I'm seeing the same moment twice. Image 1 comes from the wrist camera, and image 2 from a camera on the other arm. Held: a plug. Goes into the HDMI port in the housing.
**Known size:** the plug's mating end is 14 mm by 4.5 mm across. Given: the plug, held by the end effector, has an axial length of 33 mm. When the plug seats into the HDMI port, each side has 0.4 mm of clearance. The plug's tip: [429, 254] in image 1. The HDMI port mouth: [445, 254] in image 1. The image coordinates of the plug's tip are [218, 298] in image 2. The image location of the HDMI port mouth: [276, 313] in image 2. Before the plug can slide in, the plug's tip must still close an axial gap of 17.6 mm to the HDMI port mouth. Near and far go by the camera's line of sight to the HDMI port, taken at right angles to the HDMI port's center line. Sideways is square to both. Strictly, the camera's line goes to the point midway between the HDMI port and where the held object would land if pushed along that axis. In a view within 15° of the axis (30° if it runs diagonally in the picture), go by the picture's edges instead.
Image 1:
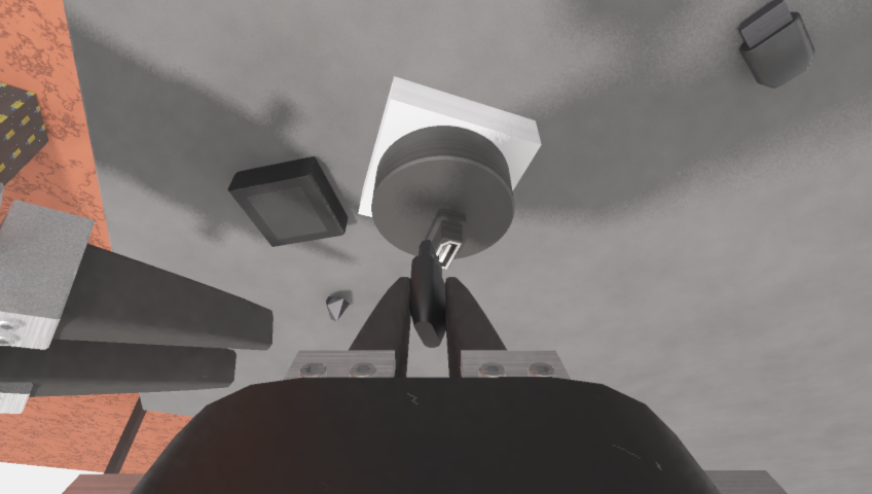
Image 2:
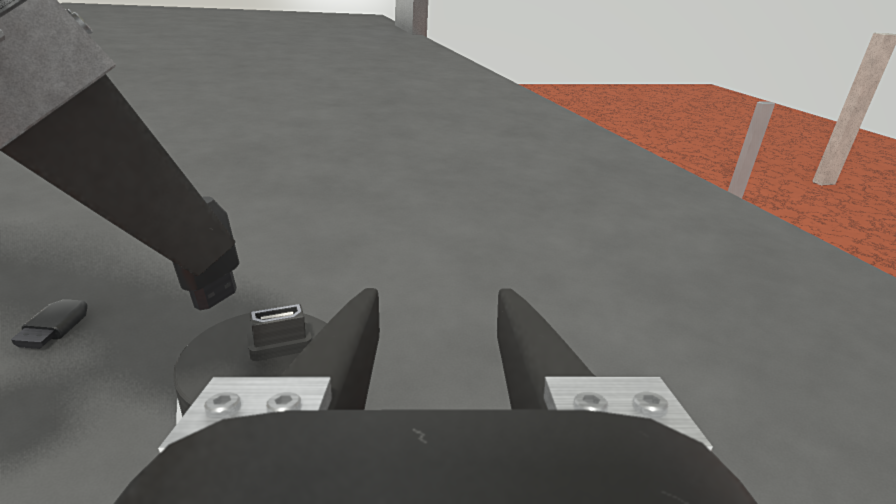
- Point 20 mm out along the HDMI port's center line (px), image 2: [271, 266]
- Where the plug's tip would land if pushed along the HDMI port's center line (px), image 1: [430, 218]
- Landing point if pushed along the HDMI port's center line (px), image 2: [225, 343]

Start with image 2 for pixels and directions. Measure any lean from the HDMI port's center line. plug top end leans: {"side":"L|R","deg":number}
{"side":"L","deg":5}

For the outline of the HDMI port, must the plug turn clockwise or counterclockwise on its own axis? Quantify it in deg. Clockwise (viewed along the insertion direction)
36 deg clockwise

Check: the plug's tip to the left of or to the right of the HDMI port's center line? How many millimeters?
17.8 mm left

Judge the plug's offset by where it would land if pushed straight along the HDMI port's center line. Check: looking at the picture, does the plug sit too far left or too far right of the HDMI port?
Too far left

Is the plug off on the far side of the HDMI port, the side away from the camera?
No
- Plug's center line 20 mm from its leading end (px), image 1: [428, 300]

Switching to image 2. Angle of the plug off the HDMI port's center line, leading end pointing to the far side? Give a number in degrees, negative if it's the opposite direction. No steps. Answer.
+2
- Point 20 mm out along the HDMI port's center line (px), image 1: [445, 295]
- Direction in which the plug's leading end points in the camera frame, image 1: [0.01, -0.69, 0.72]
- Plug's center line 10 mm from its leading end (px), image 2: [210, 272]
